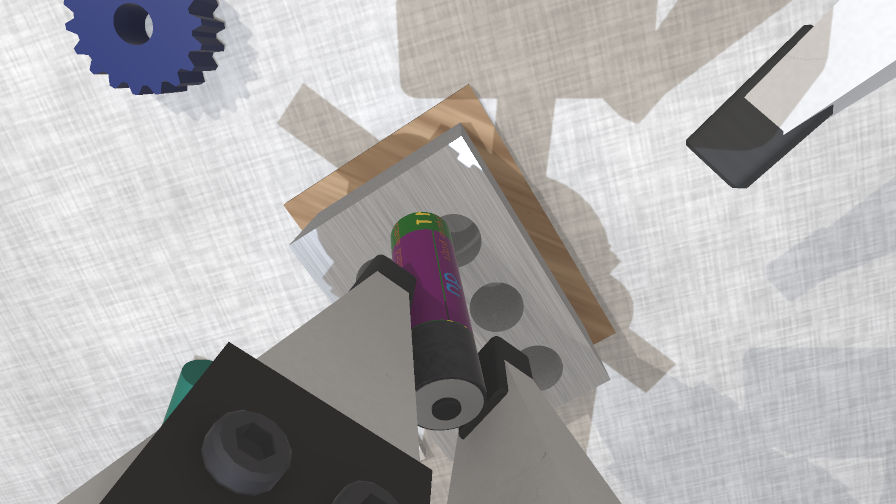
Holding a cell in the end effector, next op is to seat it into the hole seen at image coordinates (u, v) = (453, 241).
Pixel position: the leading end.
(420, 236)
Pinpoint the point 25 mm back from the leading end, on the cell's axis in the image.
(431, 306)
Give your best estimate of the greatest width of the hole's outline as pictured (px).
56 px
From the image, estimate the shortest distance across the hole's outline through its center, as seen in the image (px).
53 px
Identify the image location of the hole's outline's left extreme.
(425, 238)
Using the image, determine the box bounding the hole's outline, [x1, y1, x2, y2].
[425, 214, 481, 267]
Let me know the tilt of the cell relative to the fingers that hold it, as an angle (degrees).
18.8°
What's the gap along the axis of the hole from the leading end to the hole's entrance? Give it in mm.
12 mm
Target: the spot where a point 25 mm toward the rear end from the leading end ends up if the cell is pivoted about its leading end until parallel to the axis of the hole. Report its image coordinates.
(413, 273)
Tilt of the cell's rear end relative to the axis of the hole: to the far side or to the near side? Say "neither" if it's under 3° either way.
far side
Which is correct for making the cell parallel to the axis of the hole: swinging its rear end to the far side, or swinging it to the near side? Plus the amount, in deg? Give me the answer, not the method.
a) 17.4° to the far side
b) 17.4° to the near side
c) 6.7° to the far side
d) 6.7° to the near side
b
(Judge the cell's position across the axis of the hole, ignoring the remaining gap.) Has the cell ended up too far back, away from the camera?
No
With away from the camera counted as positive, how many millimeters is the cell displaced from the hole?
-4 mm
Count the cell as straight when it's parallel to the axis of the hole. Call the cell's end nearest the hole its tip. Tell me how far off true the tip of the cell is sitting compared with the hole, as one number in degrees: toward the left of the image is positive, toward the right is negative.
9.5°
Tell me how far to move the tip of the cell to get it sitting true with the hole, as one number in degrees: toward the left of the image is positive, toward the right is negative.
-9.5°
